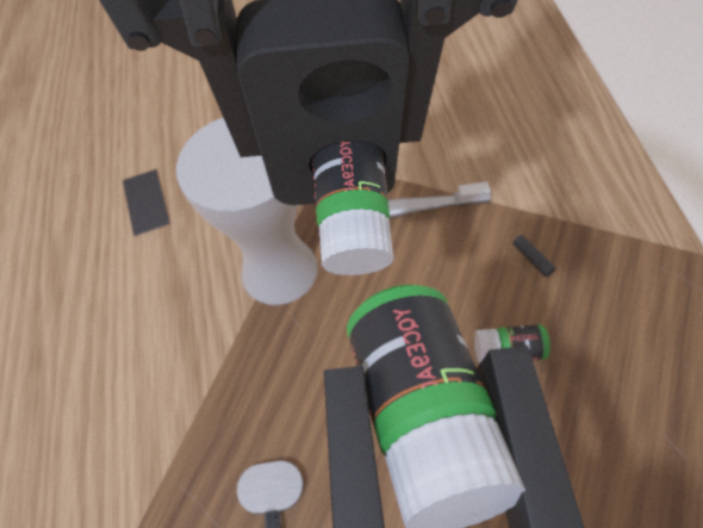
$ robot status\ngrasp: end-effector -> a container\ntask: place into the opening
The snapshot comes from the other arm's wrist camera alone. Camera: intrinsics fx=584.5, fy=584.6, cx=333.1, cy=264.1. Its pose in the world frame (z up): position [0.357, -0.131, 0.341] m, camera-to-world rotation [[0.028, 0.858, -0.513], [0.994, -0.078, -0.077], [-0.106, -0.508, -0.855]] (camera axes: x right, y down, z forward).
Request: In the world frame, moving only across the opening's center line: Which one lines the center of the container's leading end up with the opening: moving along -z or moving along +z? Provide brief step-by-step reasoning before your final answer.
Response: Move right ≈ -5.8 mm, along [-0.03, 1.00, 0.01]
Move to the far side ≈ 4.7 mm, along [-0.16, 0.01, -0.99]
z: -5.8 × 0.01 + 4.7 × -0.99 = -4.7 mm
=> -z

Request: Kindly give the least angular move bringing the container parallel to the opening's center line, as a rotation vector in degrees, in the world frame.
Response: [-2, 18, -10]

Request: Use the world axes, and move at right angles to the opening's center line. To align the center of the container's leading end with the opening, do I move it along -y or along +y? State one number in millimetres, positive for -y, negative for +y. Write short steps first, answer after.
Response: Move right ≈ -5.8 mm, along [-0.03, 1.00, 0.01]
Move to the far side ≈ 4.7 mm, along [-0.16, 0.01, -0.99]
y: -5.8 × 1.0 + 4.7 × 0.01 = -5.8 mm
=> 5.8

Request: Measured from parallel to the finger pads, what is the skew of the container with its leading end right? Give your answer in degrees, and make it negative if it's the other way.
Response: -7

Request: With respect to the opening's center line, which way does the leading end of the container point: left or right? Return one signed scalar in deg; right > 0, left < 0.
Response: -10

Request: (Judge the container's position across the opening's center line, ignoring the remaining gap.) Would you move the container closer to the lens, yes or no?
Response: No

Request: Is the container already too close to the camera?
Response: Yes

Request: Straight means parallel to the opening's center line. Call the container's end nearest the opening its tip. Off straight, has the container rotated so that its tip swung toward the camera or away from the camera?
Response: Away from the camera

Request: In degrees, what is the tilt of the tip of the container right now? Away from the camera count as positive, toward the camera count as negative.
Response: +18°

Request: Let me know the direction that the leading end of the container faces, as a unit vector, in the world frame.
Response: [-0.97, -0.20, -0.15]
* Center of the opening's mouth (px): (345,93)
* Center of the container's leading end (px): (394,311)
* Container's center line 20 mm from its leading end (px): (424,394)
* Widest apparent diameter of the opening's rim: 95 px
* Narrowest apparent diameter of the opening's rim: 61 px
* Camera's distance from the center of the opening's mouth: 15.8 cm
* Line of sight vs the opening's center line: 52°
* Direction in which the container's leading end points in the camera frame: [-0.21, -0.74, 0.64]
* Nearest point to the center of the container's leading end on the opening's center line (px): (368,320)
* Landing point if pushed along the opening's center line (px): (366,78)
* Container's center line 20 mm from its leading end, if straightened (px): (406,407)
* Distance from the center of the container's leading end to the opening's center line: 7.5 mm
